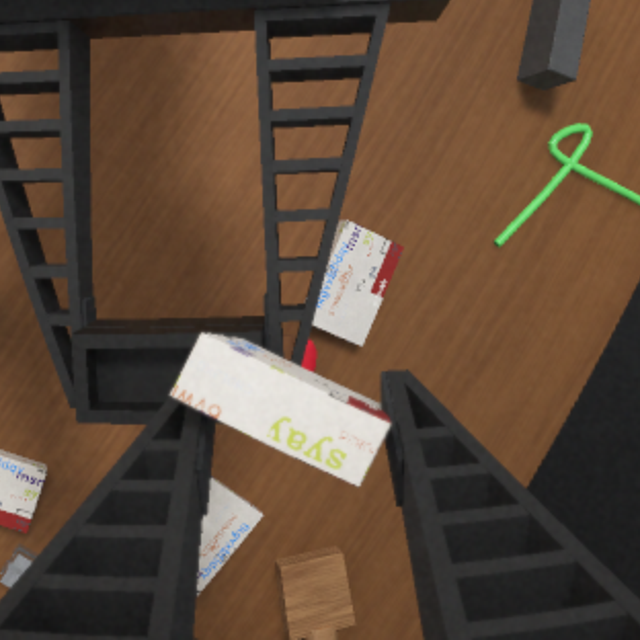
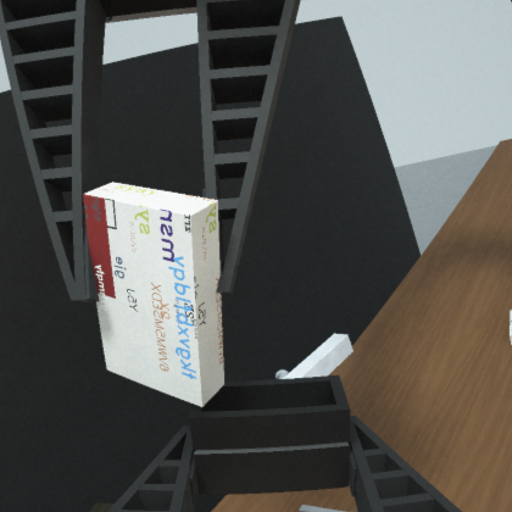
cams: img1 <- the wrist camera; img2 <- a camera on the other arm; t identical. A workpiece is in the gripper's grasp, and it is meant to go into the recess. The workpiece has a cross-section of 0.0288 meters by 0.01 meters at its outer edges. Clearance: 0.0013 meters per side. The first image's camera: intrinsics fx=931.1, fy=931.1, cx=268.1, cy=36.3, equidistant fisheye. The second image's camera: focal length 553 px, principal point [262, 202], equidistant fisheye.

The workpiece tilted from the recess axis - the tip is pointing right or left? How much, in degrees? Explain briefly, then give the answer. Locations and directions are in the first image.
Tip at [301, 396]
30 mm back along its center line: [288, 404]
If it were straight, that would be at [299, 437]
The difference has a component of 11.0 px left
At about 6.55 px/mm, that's 11.0 / 6.55 = 1.7 mm
Its tail end leans asin(1.7 / 30) = 3° that way, so its tip points right
Answer: 3 degrees right
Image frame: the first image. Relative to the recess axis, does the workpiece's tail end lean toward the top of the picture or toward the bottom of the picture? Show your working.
Tip at [301, 396]
30 mm back along its center line: [288, 404]
If it were straight, that would be at [299, 437]
The difference has a component of 32.6 px toward the top of the picture
At about 6.17 px/mm, that's 32.6 / 6.17 = 5.3 mm
Its tail end leans asin(5.3 / 30) = 10° that way, so its tip points toward the bottom of the picture
Answer: up
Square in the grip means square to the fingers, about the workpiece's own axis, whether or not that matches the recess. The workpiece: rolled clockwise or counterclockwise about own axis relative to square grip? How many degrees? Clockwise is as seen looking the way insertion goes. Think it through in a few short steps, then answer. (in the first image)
Across its tip, its midline runs from [231, 362] to [371, 429]
Square in the fingers, that would run from [223, 399] to [379, 391]
So it's rolled about 29° clockwise
Answer: 29 degrees clockwise
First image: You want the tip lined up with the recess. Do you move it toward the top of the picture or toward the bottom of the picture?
up
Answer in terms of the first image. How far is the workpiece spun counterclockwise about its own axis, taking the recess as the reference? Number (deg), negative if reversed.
-28
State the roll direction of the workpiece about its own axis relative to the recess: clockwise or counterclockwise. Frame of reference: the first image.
clockwise
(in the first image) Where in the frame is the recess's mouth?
[167, 379]
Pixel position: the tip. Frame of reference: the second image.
[164, 377]
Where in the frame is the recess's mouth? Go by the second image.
[268, 396]
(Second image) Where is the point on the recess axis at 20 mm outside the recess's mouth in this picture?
[264, 320]
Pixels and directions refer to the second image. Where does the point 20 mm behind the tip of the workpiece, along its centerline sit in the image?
[156, 308]
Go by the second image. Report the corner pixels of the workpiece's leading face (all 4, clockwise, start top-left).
[107, 370], [131, 351], [224, 384], [202, 407]
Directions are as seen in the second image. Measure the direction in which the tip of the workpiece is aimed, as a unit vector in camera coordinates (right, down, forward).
[0.00, 0.95, 0.32]
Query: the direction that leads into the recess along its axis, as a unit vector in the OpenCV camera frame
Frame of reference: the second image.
[0.05, 0.99, 0.15]
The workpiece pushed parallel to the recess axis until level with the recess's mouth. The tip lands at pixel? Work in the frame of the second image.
[166, 394]
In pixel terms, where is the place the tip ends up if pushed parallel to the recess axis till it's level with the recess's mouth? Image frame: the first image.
[301, 391]
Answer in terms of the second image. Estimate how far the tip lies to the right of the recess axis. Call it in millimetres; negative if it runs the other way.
-25.0
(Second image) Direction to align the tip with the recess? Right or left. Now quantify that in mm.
25.0 mm right
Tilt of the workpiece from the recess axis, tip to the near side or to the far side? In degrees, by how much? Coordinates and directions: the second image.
11 degrees to the far side
